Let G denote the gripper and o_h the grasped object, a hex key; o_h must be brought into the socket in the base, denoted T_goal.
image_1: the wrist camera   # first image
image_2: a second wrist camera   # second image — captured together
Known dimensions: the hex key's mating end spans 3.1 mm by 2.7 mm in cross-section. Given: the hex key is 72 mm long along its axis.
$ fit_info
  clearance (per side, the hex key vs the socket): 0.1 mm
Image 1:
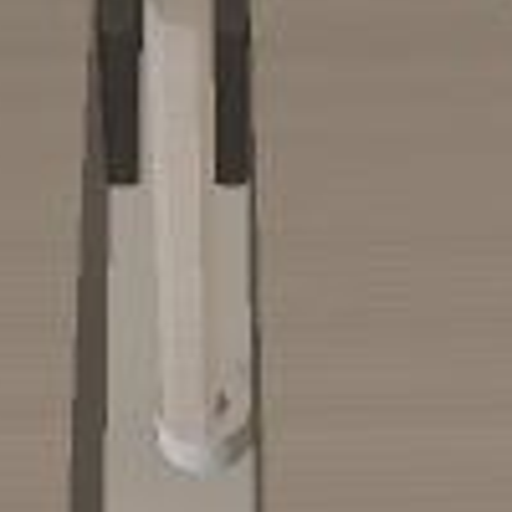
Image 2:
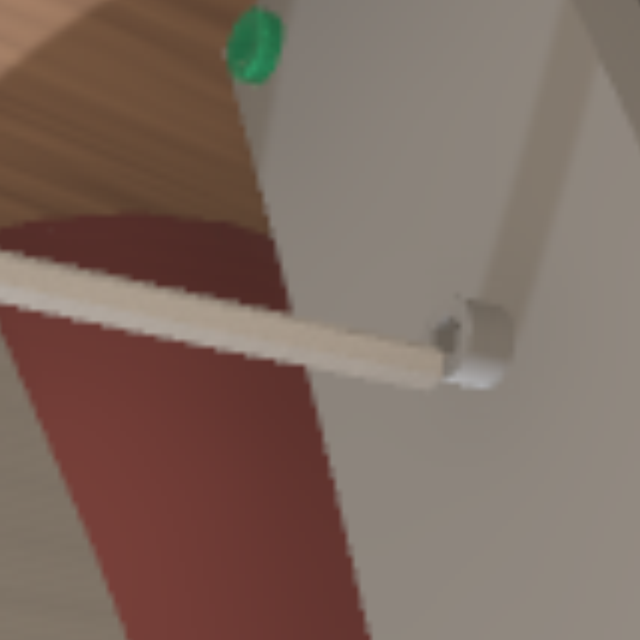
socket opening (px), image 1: (203, 402)
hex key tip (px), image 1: (190, 424)
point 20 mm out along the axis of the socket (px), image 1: (194, 216)
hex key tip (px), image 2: (433, 368)
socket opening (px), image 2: (445, 338)
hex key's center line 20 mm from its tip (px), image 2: (178, 315)
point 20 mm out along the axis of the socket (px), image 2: (192, 284)
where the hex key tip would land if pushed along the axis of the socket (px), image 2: (448, 371)
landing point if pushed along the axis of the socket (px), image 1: (191, 435)
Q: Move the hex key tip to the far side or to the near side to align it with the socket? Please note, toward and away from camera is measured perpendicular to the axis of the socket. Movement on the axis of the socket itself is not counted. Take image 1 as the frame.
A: far side
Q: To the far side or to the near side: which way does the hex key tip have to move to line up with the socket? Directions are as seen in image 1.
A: far side
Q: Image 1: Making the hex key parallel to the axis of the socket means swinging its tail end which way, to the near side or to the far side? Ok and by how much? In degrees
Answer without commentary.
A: 1° to the far side
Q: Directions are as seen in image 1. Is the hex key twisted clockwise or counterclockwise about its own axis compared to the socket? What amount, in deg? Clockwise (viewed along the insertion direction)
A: Can't tell exactly from this view: somewhere between 11° clockwise and 17° counterclockwise. A closer look or another angle would help.
